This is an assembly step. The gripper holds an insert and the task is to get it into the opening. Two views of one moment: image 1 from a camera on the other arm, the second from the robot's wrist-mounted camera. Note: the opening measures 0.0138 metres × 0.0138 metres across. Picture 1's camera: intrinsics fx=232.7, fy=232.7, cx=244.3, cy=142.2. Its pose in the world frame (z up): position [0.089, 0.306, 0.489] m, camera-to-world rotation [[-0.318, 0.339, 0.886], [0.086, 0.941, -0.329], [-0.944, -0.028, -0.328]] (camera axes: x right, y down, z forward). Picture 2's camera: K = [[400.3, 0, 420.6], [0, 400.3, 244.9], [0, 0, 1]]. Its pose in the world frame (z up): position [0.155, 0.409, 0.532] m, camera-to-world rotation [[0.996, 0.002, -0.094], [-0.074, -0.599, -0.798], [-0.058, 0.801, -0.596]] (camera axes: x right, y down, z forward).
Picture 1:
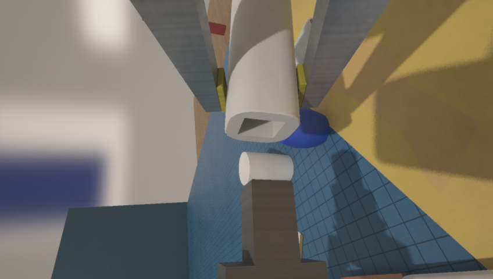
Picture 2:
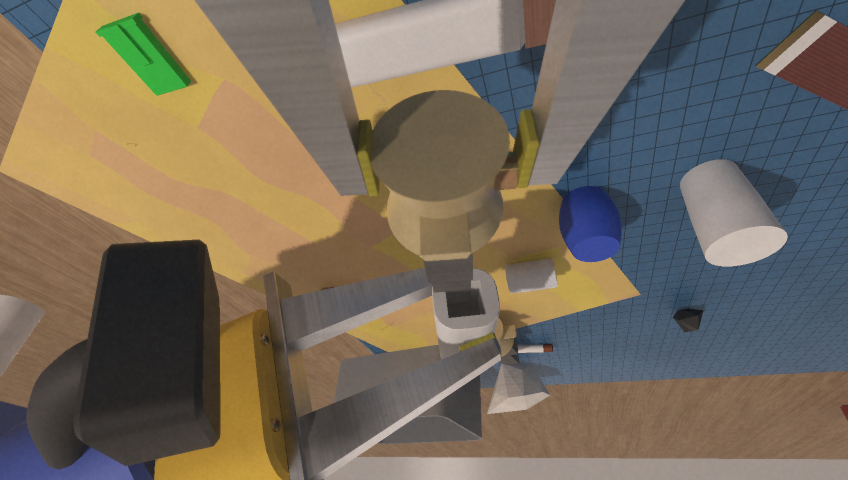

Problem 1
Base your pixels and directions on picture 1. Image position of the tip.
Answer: (265, 184)

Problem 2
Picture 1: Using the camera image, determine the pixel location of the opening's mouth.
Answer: (260, 128)

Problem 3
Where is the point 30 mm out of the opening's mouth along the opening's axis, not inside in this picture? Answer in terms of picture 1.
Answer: (260, 219)

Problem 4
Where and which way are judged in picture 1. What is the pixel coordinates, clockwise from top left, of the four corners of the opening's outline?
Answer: (244, 117), (285, 122), (273, 138), (237, 134)

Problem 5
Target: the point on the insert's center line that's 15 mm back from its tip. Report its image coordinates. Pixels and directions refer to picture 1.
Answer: (268, 238)

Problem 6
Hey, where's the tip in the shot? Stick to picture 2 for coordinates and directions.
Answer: (451, 275)

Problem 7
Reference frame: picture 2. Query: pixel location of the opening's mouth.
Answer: (464, 298)

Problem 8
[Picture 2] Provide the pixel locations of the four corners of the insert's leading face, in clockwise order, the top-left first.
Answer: (433, 262), (467, 259), (470, 290), (434, 292)

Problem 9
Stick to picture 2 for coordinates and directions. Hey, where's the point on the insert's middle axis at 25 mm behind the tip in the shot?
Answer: (447, 233)

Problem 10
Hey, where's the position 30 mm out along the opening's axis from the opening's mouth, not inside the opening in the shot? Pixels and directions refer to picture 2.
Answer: (465, 261)

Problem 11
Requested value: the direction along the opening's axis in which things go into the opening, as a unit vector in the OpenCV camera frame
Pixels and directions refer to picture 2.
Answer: [0.08, 0.51, 0.86]

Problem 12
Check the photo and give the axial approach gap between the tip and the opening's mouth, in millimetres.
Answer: 20.3

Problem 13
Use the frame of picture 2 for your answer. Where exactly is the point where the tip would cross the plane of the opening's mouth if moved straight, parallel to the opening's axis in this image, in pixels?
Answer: (452, 299)

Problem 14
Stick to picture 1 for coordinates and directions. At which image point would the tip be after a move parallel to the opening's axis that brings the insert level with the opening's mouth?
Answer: (264, 123)

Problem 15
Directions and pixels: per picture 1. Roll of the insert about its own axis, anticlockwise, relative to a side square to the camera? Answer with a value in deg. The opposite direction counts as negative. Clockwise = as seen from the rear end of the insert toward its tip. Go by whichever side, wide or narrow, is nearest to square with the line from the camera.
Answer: -20

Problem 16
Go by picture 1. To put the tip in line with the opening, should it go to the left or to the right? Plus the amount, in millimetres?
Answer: 1.5 mm left

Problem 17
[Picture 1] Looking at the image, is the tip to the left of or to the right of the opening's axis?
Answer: right

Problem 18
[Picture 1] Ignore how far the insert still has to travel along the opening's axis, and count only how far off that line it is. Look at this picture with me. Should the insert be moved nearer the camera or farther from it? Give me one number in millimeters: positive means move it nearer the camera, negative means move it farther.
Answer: -4.5 mm

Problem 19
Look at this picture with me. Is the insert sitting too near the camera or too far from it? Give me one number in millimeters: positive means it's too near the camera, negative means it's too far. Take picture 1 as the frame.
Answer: +4.5 mm

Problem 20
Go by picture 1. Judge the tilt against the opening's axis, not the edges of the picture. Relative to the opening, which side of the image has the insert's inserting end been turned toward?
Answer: Left

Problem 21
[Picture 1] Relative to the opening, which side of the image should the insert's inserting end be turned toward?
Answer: Right

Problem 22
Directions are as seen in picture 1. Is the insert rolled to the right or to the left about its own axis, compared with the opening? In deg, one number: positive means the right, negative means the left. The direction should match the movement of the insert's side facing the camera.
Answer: 3

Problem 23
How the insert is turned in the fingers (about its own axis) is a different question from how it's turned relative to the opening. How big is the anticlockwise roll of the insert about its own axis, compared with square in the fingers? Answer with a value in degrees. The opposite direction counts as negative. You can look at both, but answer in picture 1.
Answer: 0
